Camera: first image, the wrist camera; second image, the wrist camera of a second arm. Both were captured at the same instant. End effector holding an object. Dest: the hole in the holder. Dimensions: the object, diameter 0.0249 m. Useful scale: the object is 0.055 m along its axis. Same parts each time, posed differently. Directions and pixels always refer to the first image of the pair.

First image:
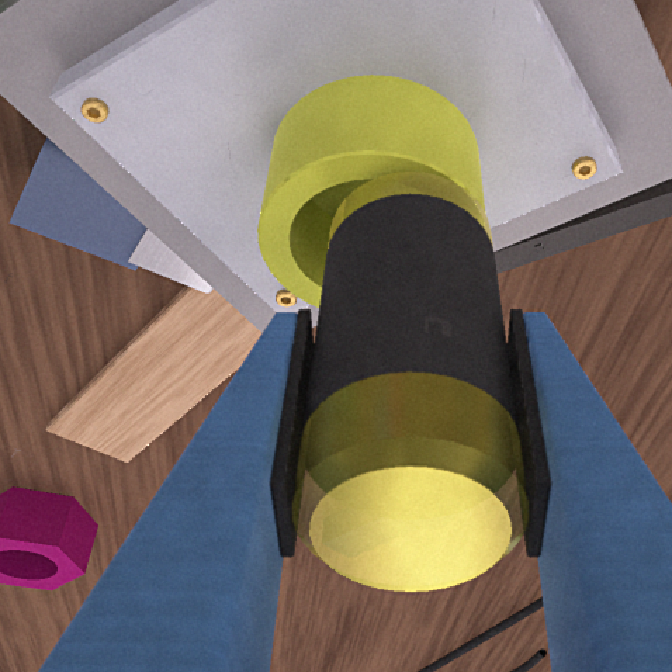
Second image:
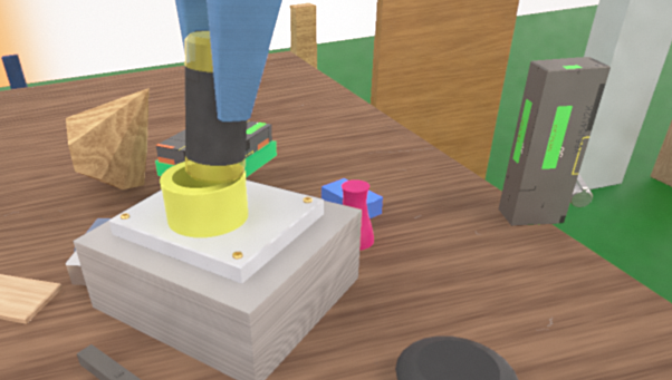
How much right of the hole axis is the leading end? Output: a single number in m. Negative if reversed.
+0.0059
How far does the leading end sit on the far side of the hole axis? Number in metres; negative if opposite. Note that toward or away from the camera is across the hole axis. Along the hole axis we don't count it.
-0.0039
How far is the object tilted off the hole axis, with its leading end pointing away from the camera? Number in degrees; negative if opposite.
+8.0

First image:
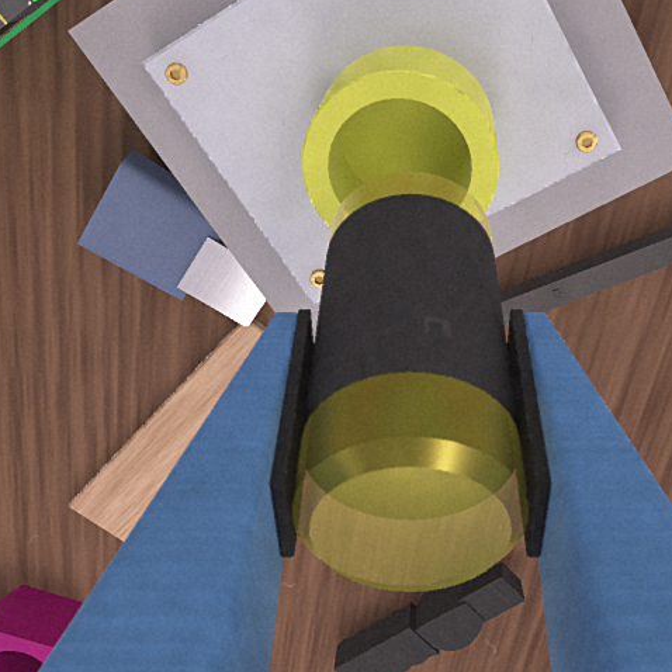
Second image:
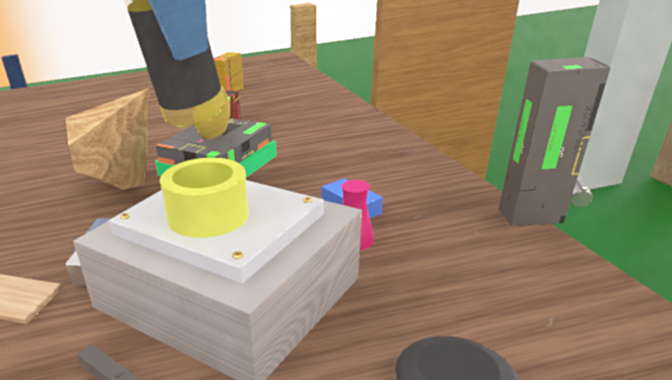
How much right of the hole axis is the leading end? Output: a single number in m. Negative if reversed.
+0.0035
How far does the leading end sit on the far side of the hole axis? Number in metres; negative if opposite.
+0.0002
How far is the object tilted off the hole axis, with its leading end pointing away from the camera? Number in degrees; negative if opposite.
-9.6

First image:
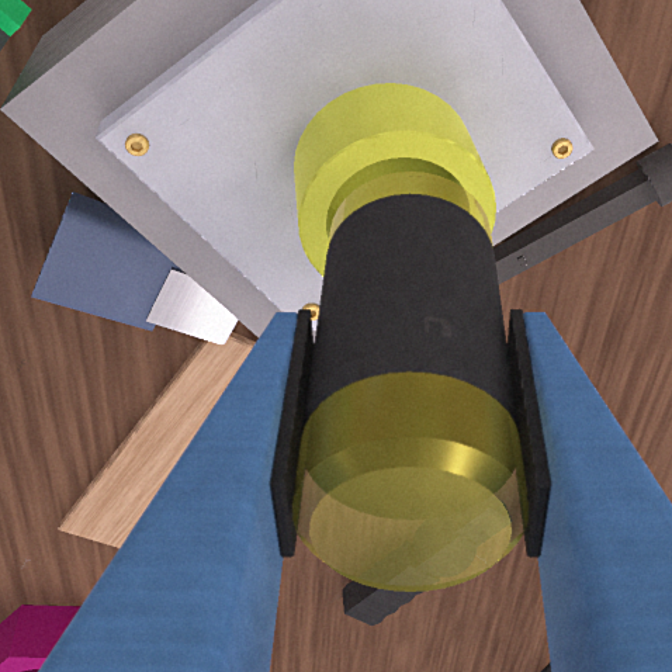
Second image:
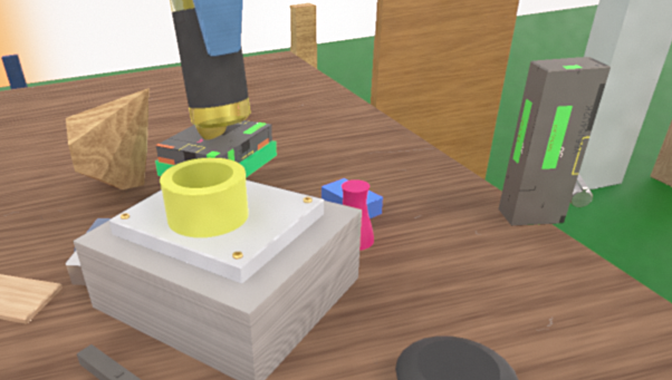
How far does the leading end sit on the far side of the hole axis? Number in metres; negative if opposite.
-0.0112

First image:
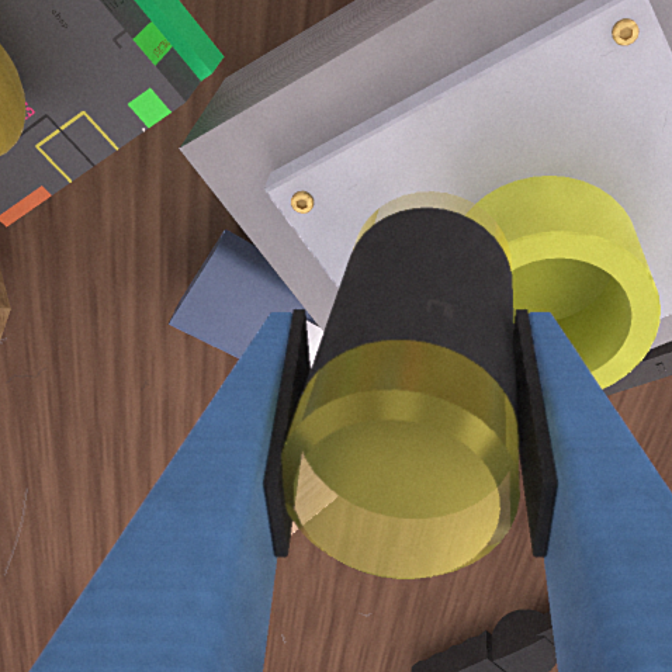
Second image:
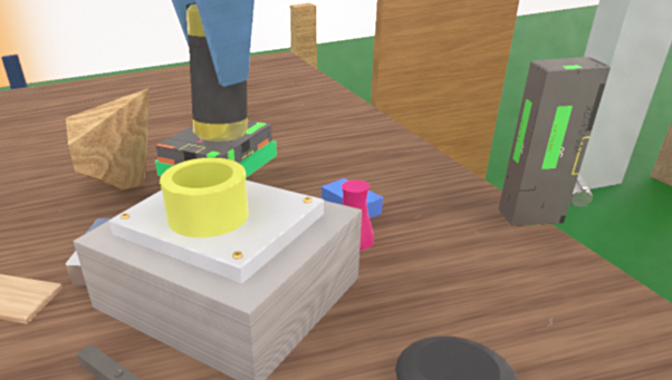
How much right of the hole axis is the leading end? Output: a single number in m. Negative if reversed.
-0.0193
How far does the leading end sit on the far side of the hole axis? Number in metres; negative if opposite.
-0.0197
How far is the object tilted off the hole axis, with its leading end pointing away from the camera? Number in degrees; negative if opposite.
+5.6

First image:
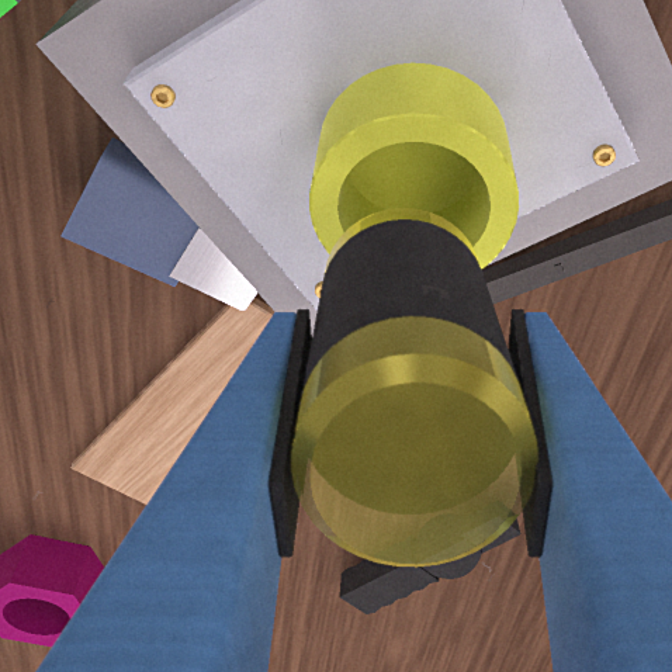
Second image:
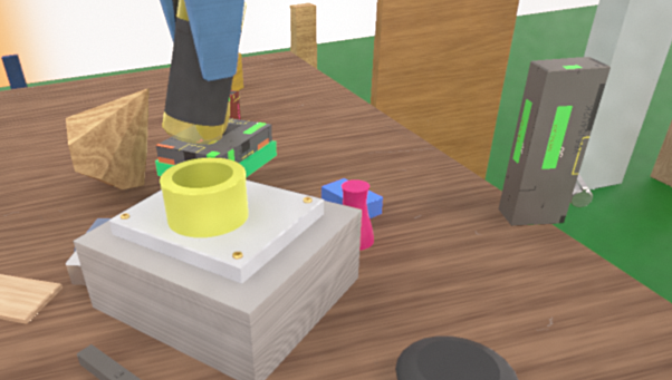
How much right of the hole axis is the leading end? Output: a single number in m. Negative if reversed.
-0.0019
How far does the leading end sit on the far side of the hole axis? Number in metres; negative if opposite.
+0.0020
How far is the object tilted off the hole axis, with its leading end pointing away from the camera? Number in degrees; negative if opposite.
+16.7

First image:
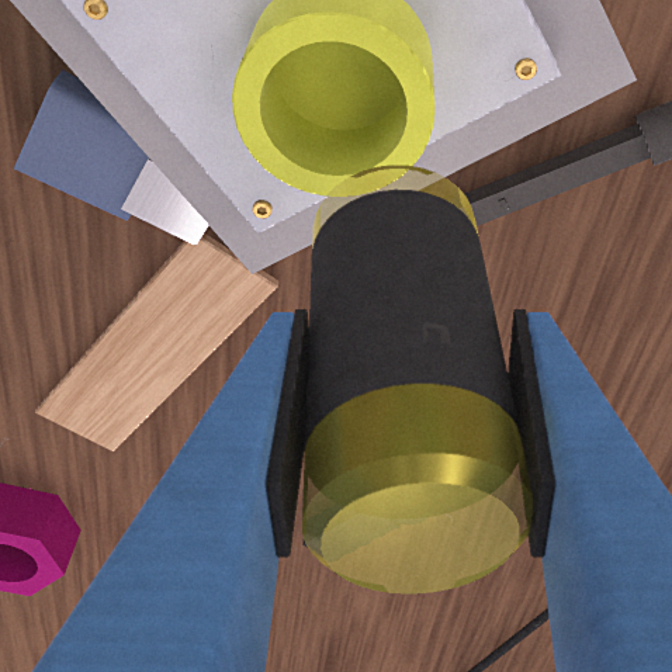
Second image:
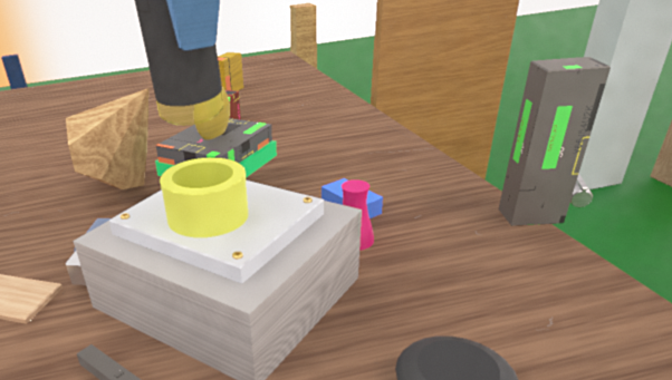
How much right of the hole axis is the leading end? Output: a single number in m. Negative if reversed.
+0.0118
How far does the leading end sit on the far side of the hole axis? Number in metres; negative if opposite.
+0.0028
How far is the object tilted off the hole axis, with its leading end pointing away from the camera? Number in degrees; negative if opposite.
-3.2
